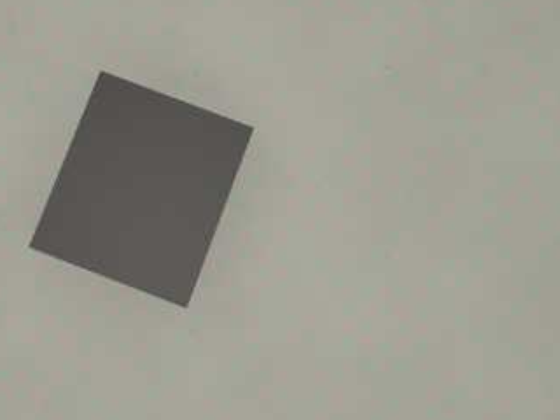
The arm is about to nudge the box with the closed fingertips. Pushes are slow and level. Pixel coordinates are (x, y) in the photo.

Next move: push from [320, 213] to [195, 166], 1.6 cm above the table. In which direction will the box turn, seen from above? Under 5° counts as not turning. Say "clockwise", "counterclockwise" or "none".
counterclockwise
